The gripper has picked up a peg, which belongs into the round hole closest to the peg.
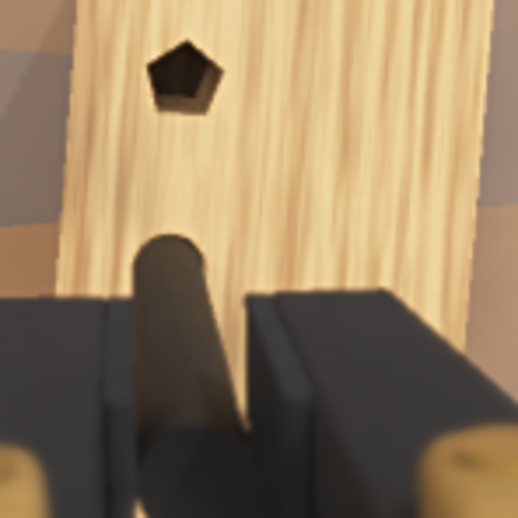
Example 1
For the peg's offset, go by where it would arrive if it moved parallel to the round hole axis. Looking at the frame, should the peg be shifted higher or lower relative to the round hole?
Lower
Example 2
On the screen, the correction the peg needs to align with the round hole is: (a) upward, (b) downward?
(b) downward
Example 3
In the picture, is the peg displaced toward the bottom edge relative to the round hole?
No
